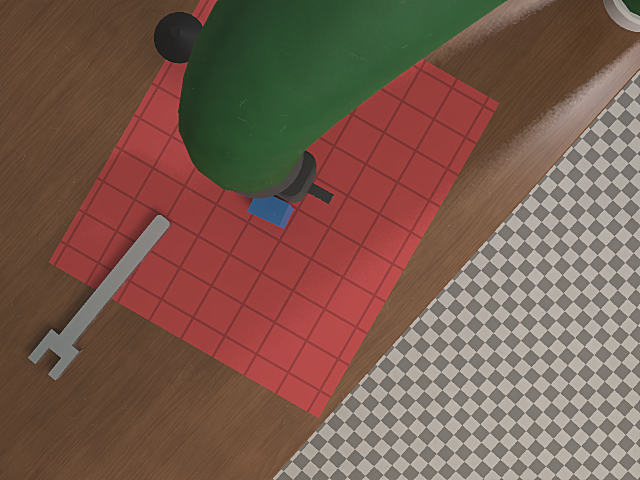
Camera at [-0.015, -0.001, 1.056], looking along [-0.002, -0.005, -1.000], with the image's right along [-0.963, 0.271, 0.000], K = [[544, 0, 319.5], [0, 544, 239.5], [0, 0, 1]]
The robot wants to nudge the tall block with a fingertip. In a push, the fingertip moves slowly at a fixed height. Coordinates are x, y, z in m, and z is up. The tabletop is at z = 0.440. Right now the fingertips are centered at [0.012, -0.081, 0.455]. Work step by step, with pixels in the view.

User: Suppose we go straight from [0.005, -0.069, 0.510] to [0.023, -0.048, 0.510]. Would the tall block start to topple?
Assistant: Center of mass: [272, 210]
Path: [282, 182] to [270, 207]
The push is 0.070 m up, and the edge of the base is 0.012 m past the center of mass.
Tipping takes table friction over about 0.2, and most tables have more.
Answer: Yes
